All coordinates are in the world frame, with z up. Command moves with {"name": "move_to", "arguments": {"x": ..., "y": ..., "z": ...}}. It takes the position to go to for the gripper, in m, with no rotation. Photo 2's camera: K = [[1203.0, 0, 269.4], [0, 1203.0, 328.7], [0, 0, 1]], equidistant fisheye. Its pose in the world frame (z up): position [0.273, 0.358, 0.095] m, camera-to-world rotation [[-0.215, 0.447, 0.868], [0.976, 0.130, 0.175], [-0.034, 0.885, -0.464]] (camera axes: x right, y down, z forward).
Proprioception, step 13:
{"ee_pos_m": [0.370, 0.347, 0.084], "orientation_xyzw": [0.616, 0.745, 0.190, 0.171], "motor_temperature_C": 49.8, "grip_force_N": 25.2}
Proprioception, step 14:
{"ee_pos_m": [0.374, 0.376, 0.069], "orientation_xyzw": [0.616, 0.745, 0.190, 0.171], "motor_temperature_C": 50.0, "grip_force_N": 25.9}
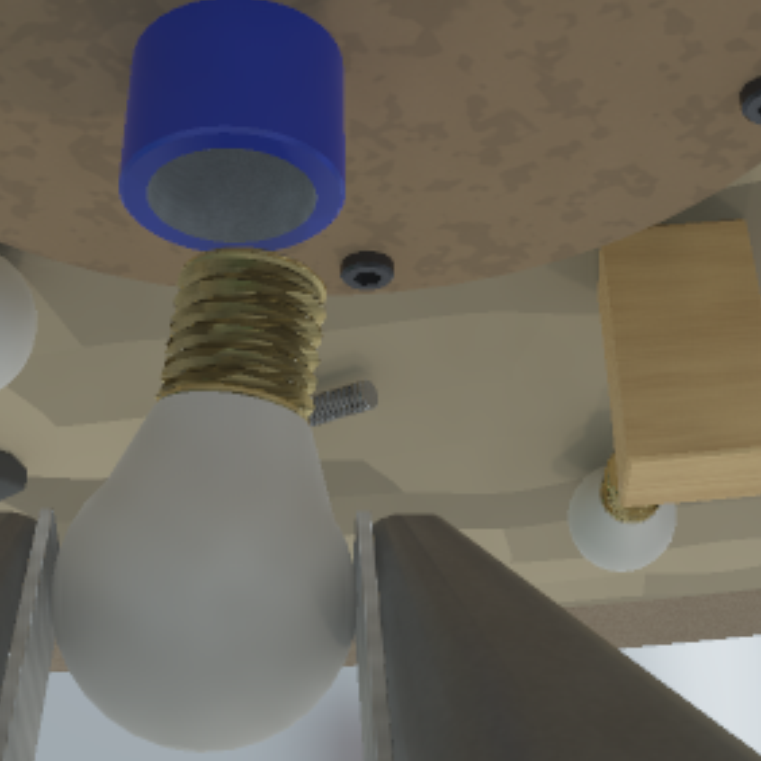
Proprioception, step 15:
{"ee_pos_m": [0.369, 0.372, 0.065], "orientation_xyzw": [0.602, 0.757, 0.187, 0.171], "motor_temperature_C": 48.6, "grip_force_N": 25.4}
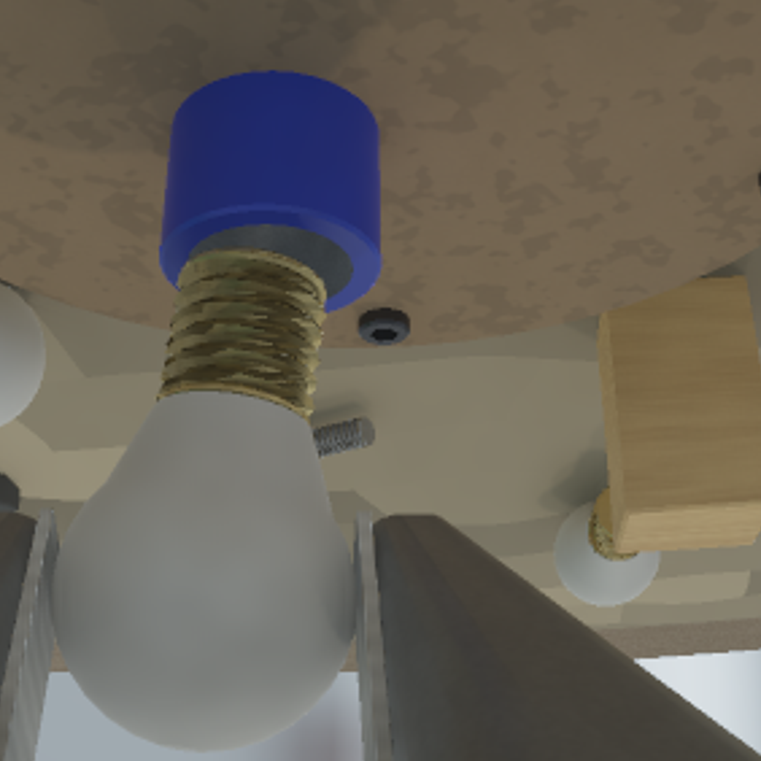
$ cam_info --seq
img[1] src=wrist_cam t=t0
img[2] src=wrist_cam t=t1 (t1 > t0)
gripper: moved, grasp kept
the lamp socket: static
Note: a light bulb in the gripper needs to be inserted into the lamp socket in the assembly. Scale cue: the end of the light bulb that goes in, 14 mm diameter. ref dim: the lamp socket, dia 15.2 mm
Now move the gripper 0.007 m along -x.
{"name": "move_to", "arguments": {"x": 0.362, "y": 0.372, "z": 0.065}}
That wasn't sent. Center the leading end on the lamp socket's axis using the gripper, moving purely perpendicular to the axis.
{"name": "move_to", "arguments": {"x": 0.368, "y": 0.373, "z": 0.065}}
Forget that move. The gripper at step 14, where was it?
[0.374, 0.376, 0.069]
